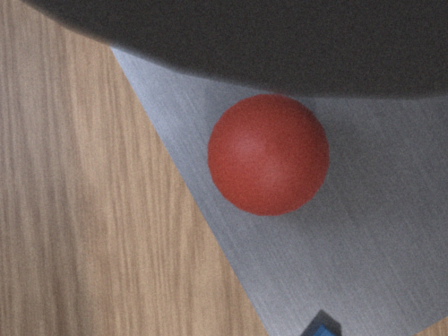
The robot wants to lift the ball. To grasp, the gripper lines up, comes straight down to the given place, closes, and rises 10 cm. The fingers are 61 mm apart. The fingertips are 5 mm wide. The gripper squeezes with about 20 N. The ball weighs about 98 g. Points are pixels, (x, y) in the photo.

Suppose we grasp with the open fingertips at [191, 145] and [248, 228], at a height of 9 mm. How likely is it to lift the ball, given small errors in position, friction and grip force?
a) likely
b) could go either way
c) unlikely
c
